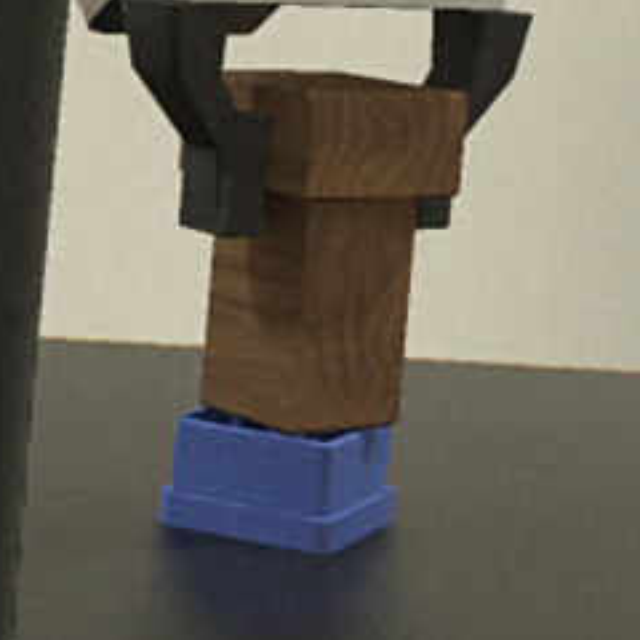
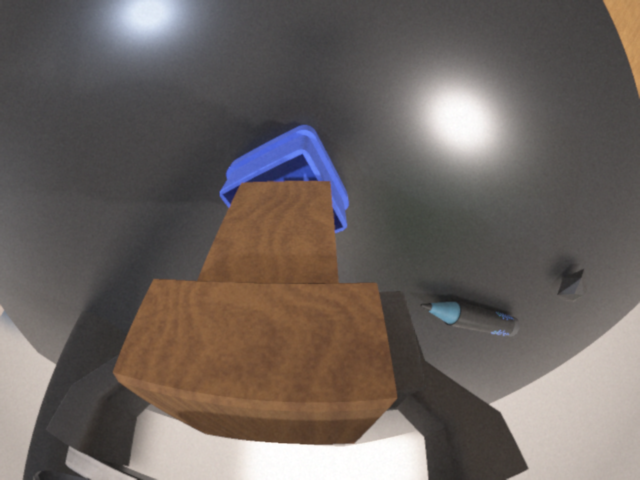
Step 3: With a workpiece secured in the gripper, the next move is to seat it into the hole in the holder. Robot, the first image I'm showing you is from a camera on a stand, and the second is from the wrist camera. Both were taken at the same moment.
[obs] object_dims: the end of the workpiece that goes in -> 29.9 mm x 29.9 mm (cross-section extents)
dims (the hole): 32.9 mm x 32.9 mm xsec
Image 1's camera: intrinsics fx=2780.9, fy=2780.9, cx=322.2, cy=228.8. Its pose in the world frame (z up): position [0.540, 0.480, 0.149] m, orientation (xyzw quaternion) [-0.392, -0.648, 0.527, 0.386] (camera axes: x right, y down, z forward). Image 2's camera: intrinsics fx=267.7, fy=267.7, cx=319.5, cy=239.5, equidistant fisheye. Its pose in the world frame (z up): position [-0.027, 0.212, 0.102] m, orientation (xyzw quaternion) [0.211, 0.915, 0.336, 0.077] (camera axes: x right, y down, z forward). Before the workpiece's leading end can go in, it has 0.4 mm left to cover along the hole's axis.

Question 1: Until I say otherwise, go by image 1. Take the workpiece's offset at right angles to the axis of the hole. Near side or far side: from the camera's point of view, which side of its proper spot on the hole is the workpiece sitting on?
Near side
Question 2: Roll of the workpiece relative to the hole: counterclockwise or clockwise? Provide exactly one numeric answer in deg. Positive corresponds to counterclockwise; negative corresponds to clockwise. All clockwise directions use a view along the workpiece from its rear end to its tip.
-26
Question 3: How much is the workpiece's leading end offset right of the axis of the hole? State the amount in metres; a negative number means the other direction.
+0.003
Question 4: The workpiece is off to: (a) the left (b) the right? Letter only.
b
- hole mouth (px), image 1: (286, 417)
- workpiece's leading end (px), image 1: (298, 417)
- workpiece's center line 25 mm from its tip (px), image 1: (308, 300)
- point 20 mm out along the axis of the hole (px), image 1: (294, 324)
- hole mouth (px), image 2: (283, 210)
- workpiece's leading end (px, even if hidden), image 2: (288, 216)
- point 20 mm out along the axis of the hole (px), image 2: (276, 247)
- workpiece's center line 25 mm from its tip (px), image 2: (281, 264)
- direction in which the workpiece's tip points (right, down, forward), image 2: [-0.01, -0.64, 0.77]
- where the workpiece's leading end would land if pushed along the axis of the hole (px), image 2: (288, 215)
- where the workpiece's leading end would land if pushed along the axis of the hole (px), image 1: (298, 419)
